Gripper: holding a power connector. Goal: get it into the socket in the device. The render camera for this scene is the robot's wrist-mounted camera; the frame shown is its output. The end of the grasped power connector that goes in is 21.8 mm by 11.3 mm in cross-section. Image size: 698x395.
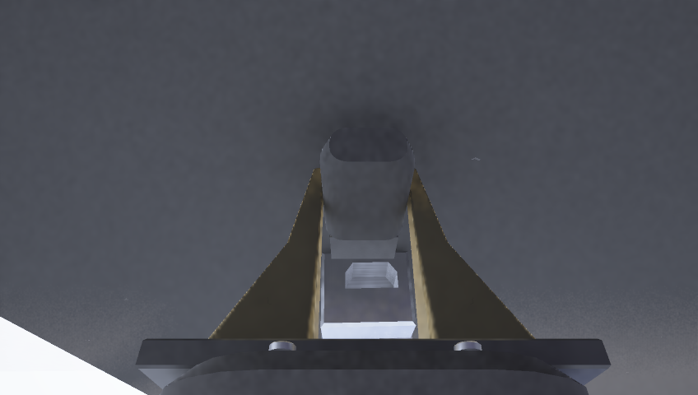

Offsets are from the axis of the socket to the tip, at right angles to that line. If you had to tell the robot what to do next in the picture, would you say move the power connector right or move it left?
I'd say move it right.
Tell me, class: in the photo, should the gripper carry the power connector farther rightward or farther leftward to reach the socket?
It should carry it farther rightward.
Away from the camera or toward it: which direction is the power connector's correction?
Away from the camera.
